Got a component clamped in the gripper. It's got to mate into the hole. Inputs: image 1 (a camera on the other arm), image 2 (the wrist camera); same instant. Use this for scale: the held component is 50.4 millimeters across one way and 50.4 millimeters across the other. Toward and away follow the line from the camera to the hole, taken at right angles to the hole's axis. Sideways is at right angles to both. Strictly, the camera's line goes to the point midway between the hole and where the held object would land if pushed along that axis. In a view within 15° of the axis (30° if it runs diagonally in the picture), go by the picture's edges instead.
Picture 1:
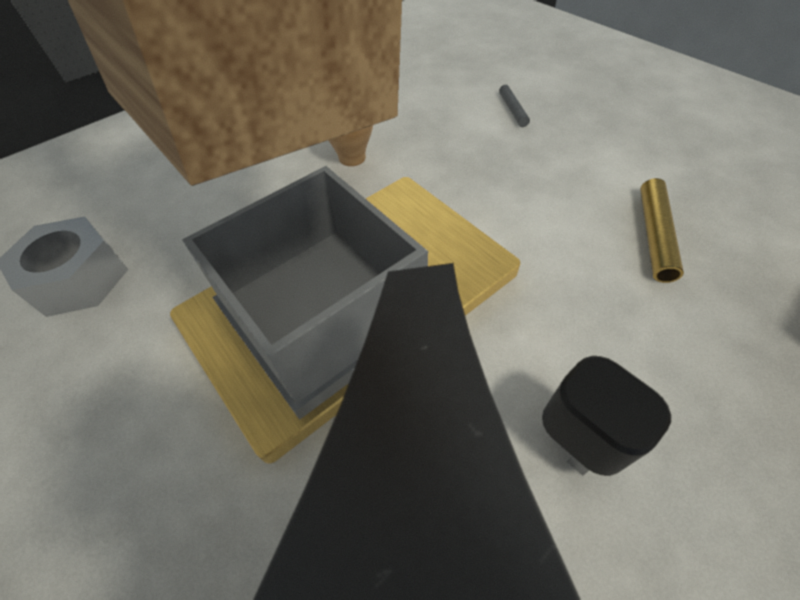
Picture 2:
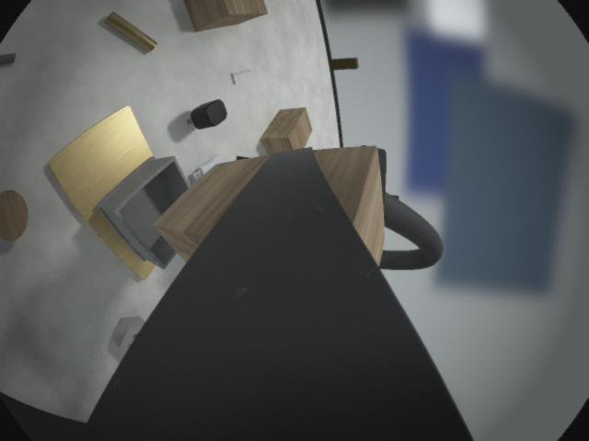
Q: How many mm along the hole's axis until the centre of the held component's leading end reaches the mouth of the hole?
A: 48.6 mm
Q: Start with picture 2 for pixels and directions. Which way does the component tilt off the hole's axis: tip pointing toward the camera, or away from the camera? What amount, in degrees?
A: 7 deg away
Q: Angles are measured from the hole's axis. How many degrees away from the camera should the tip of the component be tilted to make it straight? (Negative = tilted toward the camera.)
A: -7°
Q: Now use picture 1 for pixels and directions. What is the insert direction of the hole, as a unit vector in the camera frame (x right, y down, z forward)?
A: [0.03, 0.58, 0.81]
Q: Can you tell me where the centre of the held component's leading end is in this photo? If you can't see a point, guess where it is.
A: (252,106)
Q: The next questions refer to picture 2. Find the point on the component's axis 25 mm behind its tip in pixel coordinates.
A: (240,229)
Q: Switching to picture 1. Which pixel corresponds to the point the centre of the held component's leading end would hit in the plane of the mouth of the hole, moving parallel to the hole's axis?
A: (297,243)
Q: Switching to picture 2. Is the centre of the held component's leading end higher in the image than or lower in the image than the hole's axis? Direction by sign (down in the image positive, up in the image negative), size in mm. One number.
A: 1.7
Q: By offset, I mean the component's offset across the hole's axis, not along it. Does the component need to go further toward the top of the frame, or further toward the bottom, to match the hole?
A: Further toward the top
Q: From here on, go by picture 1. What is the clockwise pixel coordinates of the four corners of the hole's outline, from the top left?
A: (191,239), (323,170), (416,249), (271,345)
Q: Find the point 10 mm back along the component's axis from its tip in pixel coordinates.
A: (242,61)
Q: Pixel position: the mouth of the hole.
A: (301,244)
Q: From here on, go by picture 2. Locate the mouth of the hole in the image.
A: (166,213)
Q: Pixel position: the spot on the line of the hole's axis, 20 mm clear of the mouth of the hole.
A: (182,217)
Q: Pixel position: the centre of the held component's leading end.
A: (209,225)
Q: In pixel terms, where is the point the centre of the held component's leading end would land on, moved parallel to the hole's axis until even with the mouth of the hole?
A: (165,215)
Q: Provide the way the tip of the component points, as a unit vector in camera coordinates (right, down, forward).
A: [-0.86, -0.06, 0.51]
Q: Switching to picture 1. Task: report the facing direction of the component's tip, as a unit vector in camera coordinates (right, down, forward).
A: [-0.04, 0.67, 0.74]
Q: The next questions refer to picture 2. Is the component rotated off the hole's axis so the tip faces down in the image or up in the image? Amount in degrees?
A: 3 deg down
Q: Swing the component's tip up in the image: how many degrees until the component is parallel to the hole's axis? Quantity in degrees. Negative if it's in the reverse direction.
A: 3
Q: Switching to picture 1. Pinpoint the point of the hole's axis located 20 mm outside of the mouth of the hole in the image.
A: (287,198)
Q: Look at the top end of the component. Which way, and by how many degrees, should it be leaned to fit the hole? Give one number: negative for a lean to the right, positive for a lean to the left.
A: +6°
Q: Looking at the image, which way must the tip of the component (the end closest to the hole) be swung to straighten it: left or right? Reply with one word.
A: right
